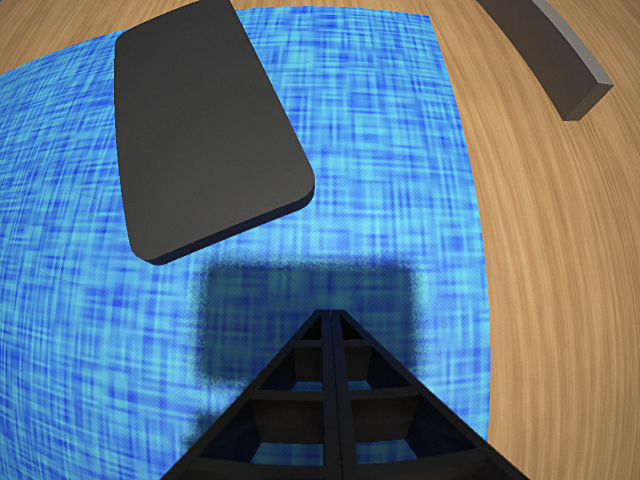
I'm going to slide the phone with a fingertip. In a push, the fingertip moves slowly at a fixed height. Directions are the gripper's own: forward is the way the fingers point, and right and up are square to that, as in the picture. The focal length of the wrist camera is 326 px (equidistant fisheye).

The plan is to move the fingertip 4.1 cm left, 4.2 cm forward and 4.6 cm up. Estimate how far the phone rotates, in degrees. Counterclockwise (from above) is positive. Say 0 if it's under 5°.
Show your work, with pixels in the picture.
The push goes from (329, 321) to (214, 141).
In the picture, it goes mostly up.
The center of mass is at (186, 90).
The push's line passes through the center of mass.
Pushing up, through the center of mass, slides it with almost no turn.
Answer: 0
